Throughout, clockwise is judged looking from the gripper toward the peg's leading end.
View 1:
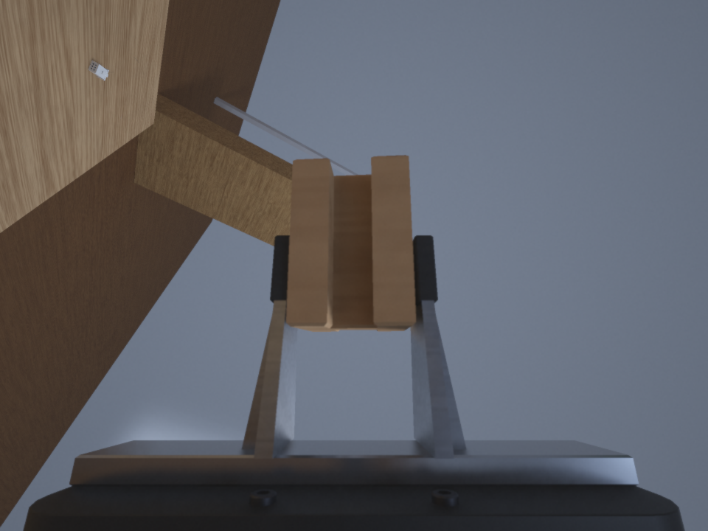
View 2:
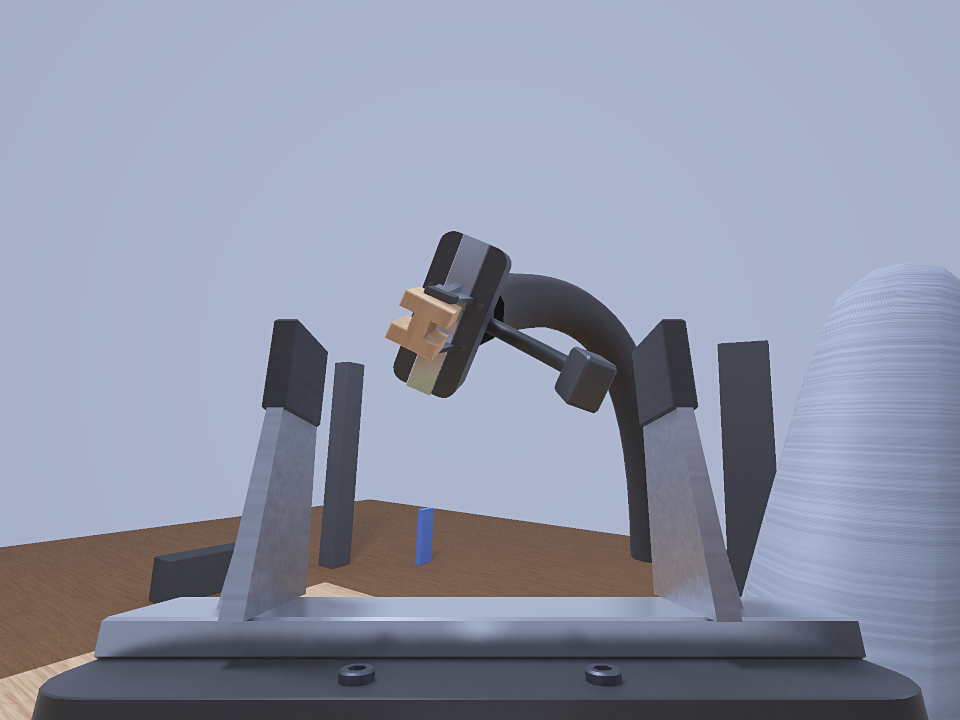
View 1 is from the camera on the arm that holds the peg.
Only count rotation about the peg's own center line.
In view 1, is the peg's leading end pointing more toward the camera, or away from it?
Away
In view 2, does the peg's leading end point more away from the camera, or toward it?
Toward
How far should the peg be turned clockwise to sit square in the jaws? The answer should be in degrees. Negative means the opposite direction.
4
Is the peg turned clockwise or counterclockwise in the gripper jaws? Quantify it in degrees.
Counterclockwise, 4°
